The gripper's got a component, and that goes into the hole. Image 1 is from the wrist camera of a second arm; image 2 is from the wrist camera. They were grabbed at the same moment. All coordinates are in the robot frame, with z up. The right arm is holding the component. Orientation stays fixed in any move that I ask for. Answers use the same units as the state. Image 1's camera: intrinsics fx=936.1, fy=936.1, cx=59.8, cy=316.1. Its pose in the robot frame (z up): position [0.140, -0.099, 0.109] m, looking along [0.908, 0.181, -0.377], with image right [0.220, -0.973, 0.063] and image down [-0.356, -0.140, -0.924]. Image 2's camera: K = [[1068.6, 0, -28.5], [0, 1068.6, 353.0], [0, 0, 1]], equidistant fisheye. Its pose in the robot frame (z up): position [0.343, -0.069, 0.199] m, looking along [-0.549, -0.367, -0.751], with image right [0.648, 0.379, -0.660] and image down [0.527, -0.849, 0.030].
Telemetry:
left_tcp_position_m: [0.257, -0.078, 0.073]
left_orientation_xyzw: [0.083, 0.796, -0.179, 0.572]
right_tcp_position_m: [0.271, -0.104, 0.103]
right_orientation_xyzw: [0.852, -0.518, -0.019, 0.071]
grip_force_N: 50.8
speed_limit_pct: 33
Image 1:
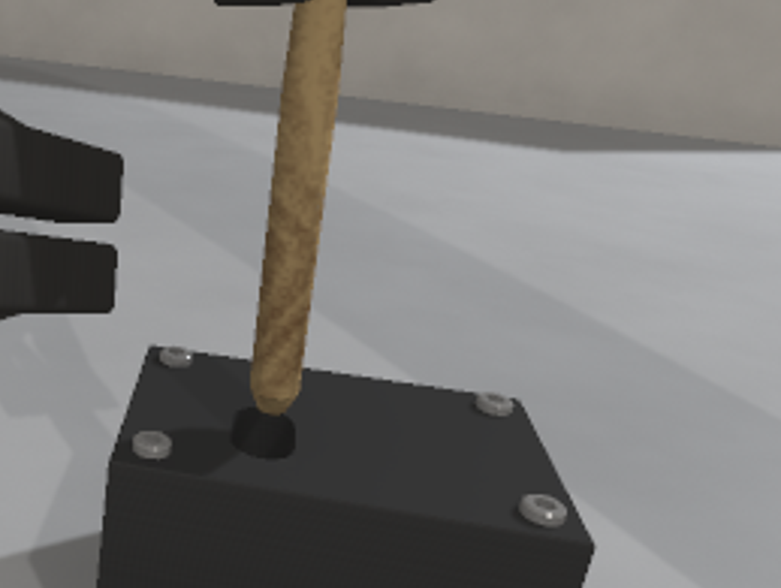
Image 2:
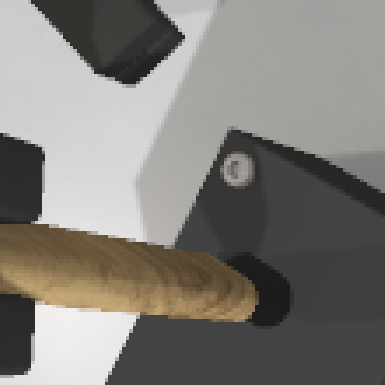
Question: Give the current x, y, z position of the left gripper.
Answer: [0.257, -0.078, 0.073]

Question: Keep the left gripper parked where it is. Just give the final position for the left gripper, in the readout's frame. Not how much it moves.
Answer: [0.257, -0.078, 0.073]
